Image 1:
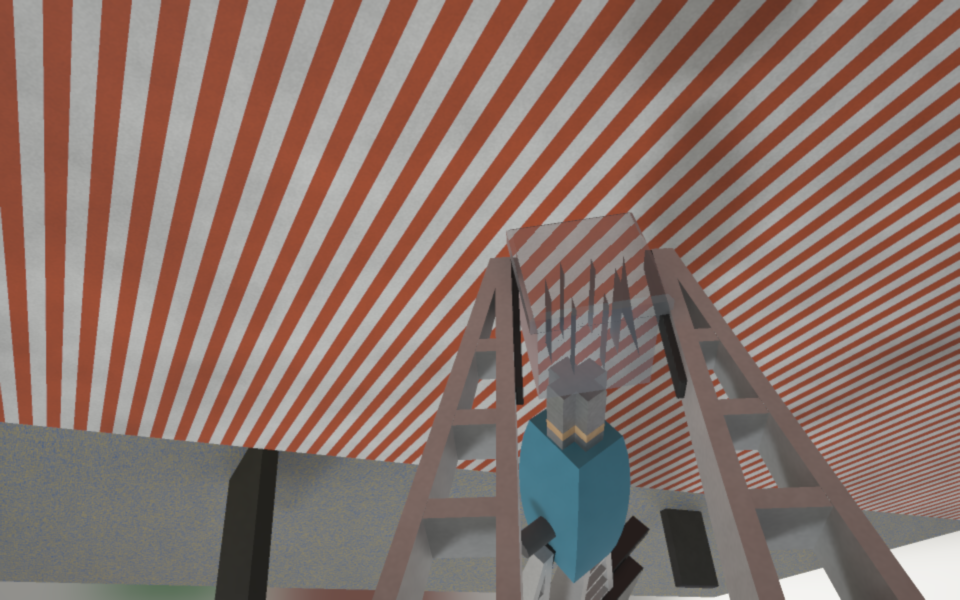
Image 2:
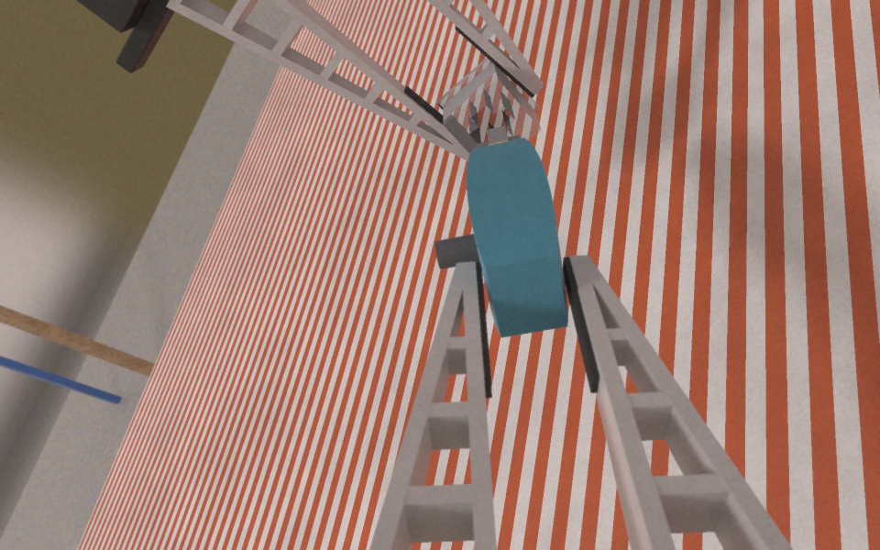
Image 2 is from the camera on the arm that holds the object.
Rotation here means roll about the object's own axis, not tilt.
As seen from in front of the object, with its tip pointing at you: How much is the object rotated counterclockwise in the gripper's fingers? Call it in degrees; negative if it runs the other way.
-8
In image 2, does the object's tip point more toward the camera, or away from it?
Away
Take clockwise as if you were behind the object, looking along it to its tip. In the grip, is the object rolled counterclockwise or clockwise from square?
Counterclockwise
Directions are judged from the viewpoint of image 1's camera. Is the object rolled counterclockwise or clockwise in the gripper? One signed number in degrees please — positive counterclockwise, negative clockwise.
-8
